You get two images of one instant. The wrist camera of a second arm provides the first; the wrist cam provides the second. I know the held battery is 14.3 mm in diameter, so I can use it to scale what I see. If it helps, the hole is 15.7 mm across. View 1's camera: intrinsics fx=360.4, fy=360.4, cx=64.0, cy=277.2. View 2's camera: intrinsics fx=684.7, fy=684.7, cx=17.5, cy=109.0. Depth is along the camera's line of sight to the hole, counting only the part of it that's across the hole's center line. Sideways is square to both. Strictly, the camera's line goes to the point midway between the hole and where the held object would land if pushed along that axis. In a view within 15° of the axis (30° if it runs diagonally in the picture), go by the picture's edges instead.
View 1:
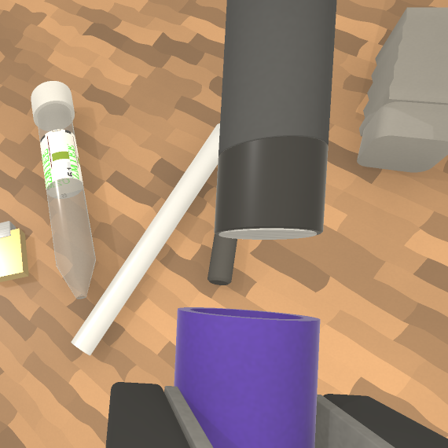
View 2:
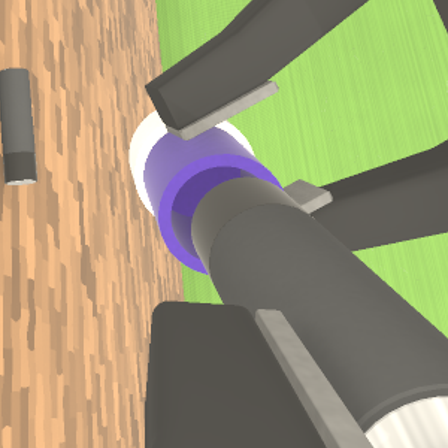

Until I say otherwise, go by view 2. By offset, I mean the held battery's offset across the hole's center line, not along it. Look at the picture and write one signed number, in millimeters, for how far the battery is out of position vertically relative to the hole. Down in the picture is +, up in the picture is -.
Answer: -2.5 mm
